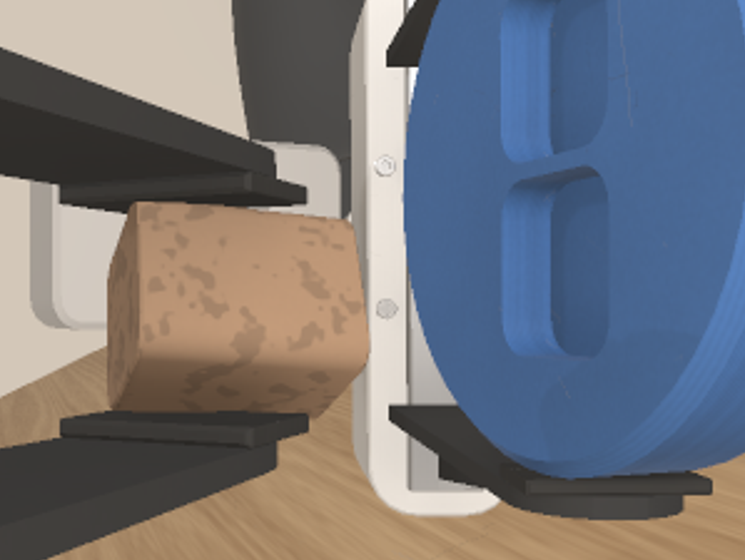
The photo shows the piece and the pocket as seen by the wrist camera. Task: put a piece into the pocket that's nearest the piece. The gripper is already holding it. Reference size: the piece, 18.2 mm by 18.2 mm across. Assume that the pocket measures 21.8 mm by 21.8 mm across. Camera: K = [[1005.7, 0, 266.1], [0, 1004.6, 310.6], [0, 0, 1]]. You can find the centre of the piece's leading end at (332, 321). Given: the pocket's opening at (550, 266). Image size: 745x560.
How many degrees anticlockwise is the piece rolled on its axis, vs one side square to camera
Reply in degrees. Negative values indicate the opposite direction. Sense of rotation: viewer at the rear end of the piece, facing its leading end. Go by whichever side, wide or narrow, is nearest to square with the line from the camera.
29
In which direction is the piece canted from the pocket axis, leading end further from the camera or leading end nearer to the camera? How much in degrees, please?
0 deg
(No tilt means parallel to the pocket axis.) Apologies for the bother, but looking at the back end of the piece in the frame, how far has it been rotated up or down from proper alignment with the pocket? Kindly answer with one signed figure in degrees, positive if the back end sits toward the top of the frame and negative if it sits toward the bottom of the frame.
+5°
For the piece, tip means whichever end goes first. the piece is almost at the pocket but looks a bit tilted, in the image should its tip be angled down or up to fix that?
its tip should be angled up.
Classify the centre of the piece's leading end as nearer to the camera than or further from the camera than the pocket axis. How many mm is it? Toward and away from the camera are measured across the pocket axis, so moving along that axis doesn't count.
further, 2.5 mm
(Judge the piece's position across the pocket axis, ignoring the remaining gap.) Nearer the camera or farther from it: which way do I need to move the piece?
Nearer the camera.
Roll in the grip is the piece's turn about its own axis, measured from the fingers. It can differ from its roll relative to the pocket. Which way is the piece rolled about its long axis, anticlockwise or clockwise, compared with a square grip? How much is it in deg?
anticlockwise, 28 deg
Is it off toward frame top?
No
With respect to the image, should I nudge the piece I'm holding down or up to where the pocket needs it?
up
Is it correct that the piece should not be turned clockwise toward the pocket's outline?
No
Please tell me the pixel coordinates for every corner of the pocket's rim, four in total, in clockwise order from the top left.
(501, 184), (608, 159), (609, 363), (502, 355)
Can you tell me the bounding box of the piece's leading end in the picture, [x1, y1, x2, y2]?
[297, 209, 374, 427]
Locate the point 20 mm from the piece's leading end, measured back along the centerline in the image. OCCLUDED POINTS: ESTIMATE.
(156, 308)
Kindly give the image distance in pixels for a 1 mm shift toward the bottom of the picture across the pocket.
8.5
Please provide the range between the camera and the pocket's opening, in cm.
12.3 cm
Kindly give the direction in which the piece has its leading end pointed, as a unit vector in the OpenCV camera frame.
[0.95, 0.07, 0.31]
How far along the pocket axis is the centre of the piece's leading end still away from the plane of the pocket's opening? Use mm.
26.5 mm
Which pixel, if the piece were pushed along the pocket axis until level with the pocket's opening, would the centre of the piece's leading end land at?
(538, 319)
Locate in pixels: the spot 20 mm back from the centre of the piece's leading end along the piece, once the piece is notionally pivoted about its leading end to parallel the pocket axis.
(155, 323)
